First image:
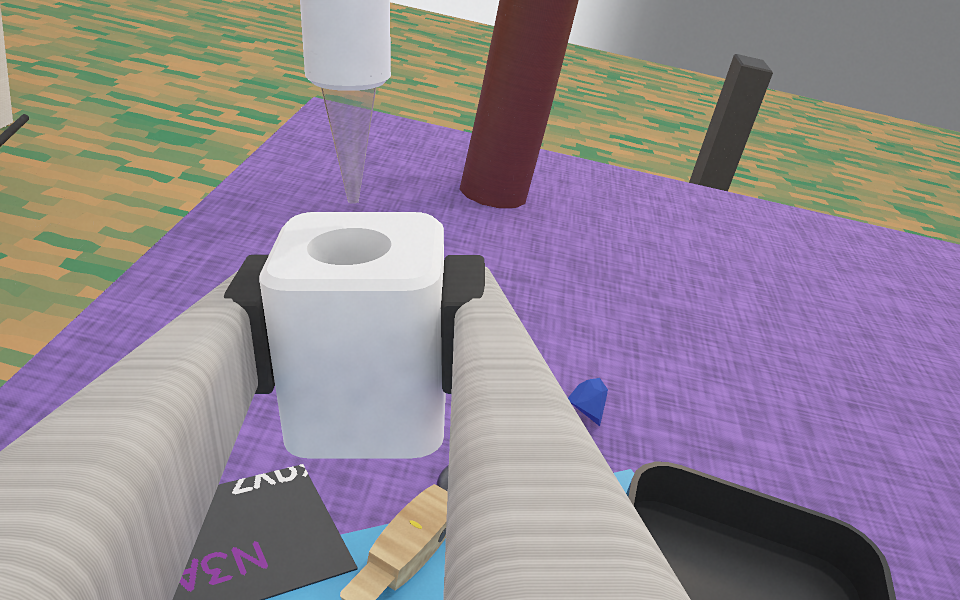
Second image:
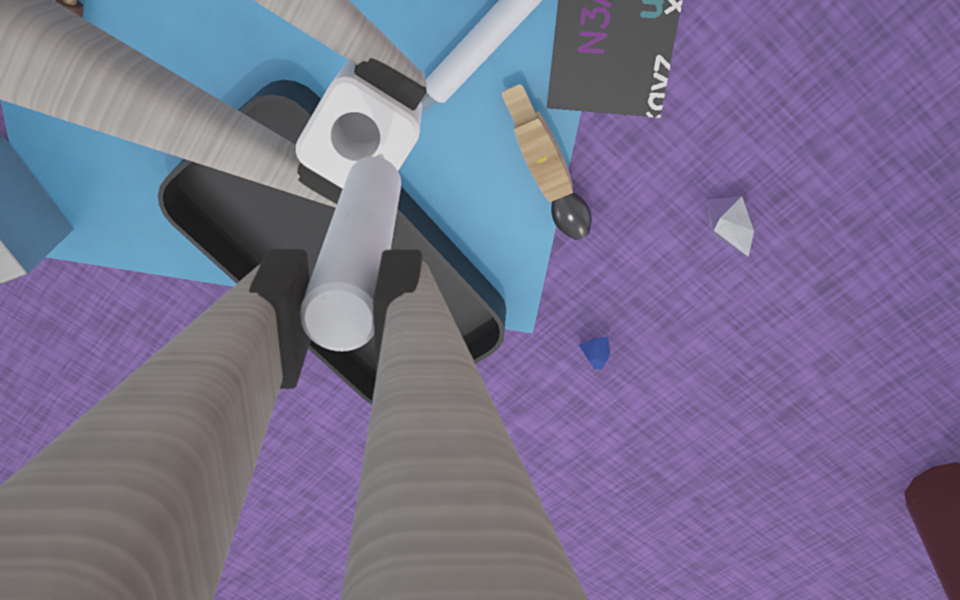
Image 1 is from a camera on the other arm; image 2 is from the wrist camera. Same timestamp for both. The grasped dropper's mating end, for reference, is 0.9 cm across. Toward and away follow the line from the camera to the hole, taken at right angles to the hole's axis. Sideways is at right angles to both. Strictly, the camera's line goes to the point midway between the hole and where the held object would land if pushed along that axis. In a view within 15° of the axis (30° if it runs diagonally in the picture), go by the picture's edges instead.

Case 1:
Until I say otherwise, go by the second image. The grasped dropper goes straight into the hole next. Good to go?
Not yet. Swing the grasped dropper's rear end 2.0 deg closer to the camera, pivoting on its leading end. Move the grasped dropper 8 mm left and 2 mm closer to the camera. Then slide it straight in.
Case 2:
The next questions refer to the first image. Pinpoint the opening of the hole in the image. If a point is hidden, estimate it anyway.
(349, 245)
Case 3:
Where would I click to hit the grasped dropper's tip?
(353, 201)
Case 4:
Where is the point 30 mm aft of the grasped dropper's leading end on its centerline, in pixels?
(345, 18)
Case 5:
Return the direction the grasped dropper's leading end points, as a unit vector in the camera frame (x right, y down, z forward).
[-0.04, 0.87, 0.49]
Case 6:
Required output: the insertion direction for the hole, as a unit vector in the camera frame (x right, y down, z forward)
[-0.01, 0.86, 0.50]
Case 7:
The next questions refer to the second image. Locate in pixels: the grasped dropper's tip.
(380, 156)
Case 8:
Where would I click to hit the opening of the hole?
(355, 136)
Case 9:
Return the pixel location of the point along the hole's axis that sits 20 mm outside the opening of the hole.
(347, 155)
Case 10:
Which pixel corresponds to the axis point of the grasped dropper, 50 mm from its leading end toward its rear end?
(363, 224)
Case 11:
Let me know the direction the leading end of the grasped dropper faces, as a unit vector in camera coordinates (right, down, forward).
[-0.03, -0.45, 0.89]
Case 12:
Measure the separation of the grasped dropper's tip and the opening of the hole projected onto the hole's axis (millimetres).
4 mm
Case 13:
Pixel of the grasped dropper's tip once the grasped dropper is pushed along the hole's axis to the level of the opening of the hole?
(381, 152)
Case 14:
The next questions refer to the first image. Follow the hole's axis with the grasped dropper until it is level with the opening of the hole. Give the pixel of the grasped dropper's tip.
(355, 224)
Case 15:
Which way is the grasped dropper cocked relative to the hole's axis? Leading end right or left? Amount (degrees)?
left, 2.0 deg
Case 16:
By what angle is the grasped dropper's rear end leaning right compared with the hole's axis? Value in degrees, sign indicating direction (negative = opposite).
2.0
